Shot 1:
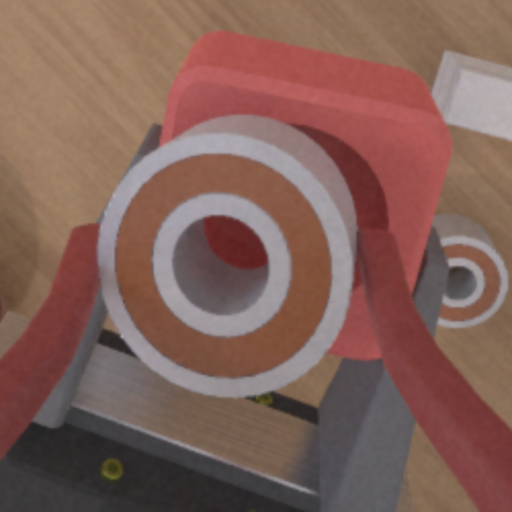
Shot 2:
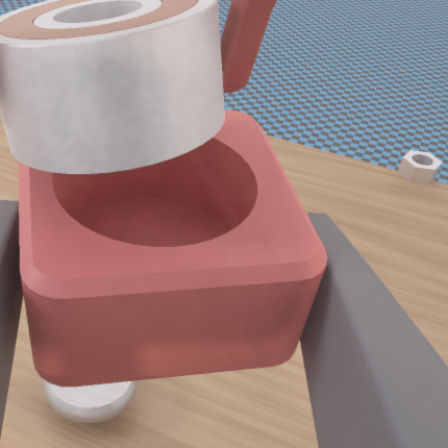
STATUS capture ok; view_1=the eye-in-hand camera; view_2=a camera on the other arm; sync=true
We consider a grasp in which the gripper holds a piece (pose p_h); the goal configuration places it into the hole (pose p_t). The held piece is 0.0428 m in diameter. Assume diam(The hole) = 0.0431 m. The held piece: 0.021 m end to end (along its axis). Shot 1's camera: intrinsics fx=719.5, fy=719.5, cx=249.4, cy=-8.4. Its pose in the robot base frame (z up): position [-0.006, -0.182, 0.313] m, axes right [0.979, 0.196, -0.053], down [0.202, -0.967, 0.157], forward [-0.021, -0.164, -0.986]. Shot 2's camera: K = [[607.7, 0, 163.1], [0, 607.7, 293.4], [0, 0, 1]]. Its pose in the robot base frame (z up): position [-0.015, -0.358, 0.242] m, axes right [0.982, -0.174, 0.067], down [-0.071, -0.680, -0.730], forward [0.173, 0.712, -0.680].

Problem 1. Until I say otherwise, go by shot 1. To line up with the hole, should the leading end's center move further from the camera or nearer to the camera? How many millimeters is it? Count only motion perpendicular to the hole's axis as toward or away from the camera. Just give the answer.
Further, 3.9 mm
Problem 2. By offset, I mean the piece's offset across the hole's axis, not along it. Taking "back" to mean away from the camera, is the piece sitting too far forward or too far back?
too far forward
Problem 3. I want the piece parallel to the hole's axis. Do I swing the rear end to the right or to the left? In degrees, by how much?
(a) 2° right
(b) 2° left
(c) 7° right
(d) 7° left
c
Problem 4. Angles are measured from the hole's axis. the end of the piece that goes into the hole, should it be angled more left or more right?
left
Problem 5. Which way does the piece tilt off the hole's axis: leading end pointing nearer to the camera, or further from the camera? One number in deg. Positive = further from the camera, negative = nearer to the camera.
13
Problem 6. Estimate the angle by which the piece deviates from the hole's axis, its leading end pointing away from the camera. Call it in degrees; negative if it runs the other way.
13
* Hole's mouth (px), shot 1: [283, 220]
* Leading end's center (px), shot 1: [244, 226]
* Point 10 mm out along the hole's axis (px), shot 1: [282, 247]
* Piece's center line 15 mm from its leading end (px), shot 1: [228, 252]
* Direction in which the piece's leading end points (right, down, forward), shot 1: [0.18, 0.03, 0.98]
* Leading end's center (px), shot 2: [117, 126]
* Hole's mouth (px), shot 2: [155, 178]
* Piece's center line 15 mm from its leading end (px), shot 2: [103, 48]
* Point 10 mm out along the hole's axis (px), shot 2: [158, 136]
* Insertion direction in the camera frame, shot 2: [-0.07, 0.69, 0.72]
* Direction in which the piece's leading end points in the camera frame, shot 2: [0.12, 0.80, 0.58]
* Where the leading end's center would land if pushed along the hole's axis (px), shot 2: [116, 171]
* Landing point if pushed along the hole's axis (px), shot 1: [249, 199]
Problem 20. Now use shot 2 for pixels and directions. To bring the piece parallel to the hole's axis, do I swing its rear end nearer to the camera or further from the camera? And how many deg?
Nearer, 11°
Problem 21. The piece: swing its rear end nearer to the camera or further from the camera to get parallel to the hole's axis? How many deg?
Nearer, 11°
